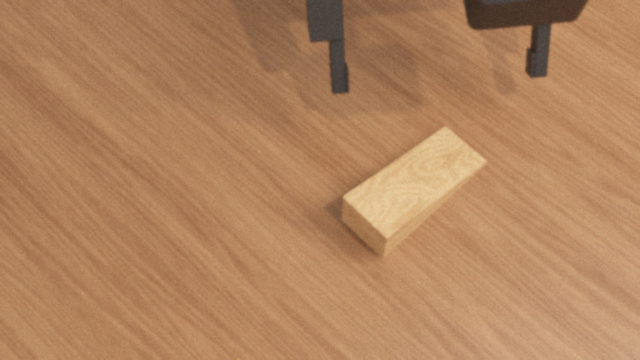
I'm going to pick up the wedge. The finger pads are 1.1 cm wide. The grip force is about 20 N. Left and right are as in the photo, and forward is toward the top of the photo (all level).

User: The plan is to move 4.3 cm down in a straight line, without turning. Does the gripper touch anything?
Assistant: Yes.
